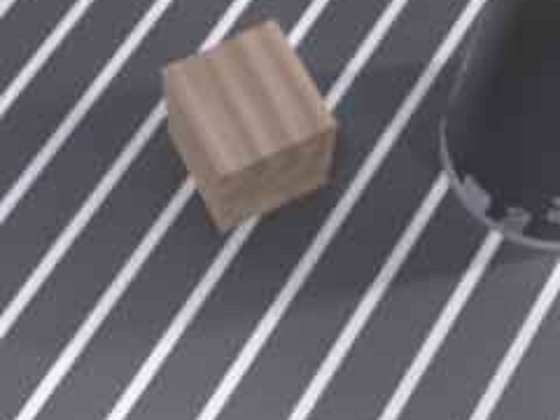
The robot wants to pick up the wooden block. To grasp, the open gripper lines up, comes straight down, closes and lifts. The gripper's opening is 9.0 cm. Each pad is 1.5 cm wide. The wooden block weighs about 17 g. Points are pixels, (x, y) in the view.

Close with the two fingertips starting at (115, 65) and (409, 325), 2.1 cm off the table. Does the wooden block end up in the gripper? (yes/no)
yes
